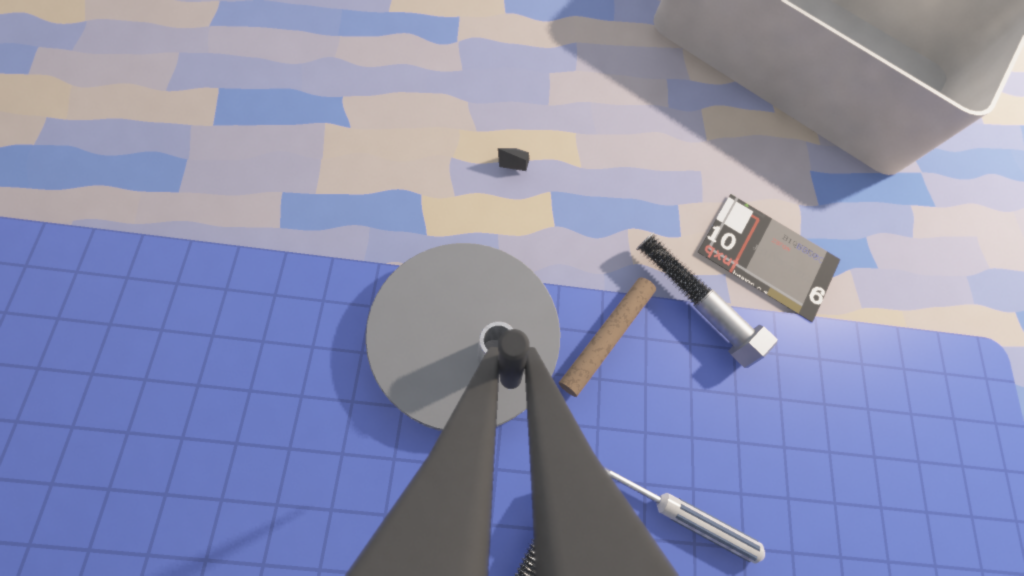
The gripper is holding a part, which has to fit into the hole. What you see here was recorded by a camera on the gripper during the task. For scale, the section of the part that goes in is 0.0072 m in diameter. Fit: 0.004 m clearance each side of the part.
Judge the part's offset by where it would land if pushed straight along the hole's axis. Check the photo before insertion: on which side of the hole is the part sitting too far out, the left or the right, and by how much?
The right, 4 mm

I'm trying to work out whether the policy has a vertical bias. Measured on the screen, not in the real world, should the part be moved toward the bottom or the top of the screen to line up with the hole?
Top

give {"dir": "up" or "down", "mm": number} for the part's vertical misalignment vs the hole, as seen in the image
{"dir": "down", "mm": 27}

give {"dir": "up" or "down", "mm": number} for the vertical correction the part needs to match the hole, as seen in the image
{"dir": "up", "mm": 27}

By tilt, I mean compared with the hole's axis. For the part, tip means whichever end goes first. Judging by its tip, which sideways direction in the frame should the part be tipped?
Left

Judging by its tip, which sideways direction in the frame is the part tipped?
Right
